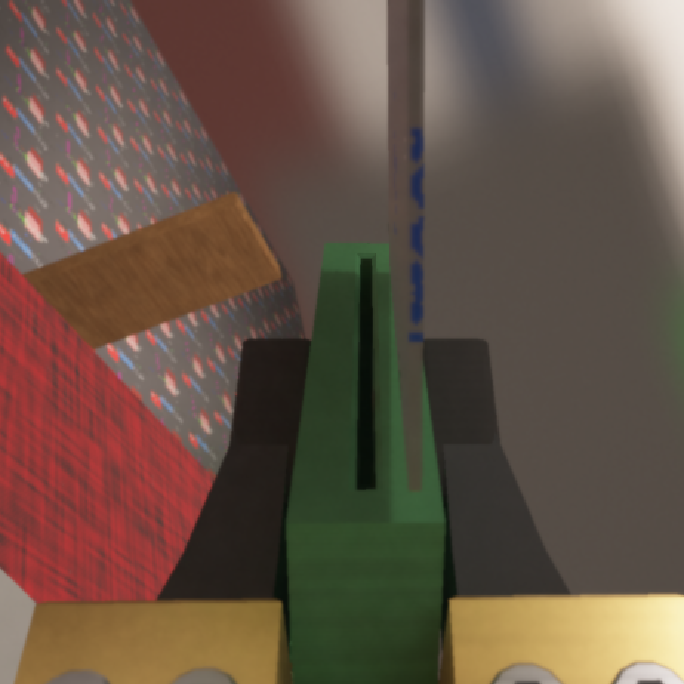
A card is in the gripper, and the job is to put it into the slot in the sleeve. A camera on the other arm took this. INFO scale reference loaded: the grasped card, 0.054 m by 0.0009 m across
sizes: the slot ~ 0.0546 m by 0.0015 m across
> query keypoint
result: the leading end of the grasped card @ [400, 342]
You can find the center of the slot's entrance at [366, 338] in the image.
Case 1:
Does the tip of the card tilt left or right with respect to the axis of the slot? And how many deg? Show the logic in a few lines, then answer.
Tip at [400, 342]
20 mm back along its center line: [399, 121]
If it were straight, that would be at [404, 122]
The difference has a component of 4.6 px left
At about 11.94 px/mm, that's 4.6 / 11.94 = 0.4 mm
Its tail end leans asin(0.4 / 20) = 1° that way, so its tip points right
Final answer: right, 1°
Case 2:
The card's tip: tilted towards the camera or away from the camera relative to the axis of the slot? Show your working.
If it were straight, the card would be seen about 67° from end-on
It's seen about 69° from end-on
Its tail end leans 69 - 67 = 2° away from the camera, so its tip points towards the camera
Final answer: towards
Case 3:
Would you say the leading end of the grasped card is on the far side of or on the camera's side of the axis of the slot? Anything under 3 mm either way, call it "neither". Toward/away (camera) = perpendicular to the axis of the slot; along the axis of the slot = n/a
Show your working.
Tip at [400, 342], slot at [366, 338]
Gap along the axis ≈ 2.5 mm
Pushed straight in, it lands at [400, 367]
Its miss has a component of 28.8 px towards the camera
Scale that way ≈ 4.21 px/mm
Offset = 28.8 / 4.21 = 6.8 mm
Final answer: camera's side
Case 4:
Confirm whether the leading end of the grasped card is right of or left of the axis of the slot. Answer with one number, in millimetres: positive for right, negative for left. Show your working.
Tip at [400, 342], slot at [366, 338]
Gap along the axis ≈ 2.5 mm
Pushed straight in, it lands at [400, 367]
Its miss has a component of 34.6 px right
Scale that way ≈ 10.33 px/mm
Offset = 34.6 / 10.33 = 3.3 mm
Final answer: 3.3
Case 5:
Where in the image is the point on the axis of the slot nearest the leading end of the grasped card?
[366, 315]
